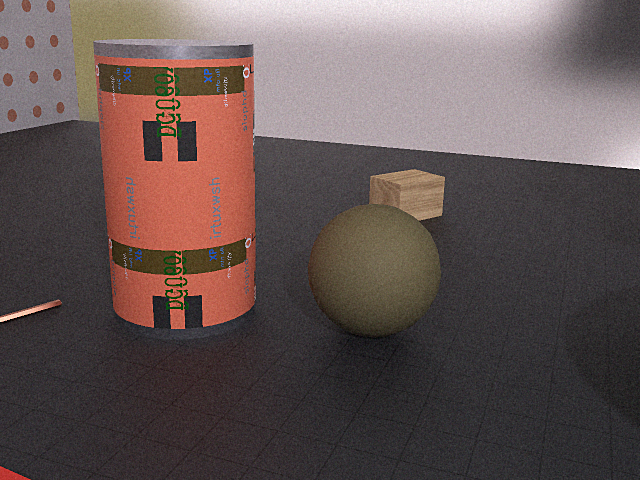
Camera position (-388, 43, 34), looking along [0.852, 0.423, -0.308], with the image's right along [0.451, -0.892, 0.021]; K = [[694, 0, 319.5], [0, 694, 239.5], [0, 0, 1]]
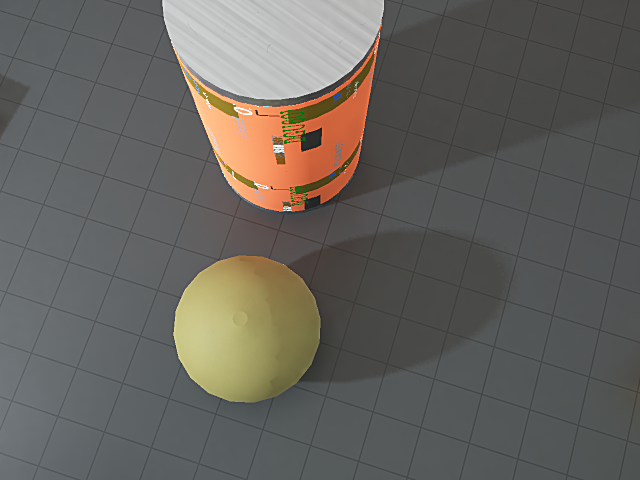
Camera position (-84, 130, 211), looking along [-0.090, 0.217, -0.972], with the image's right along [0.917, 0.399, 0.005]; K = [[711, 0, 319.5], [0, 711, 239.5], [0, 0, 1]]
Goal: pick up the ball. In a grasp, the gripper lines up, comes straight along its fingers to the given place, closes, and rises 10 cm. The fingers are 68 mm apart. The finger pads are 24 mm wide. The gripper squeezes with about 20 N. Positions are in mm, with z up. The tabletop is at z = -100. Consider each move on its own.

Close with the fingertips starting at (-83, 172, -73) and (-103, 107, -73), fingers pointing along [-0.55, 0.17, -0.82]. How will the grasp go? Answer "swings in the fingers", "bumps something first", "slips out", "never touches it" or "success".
slips out

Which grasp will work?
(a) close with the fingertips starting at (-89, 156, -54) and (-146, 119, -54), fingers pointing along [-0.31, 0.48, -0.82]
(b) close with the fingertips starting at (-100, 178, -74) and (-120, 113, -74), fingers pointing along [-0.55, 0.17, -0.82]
(b)

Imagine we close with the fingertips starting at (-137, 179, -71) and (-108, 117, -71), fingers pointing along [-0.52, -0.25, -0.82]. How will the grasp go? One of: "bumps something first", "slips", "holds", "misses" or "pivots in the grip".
holds
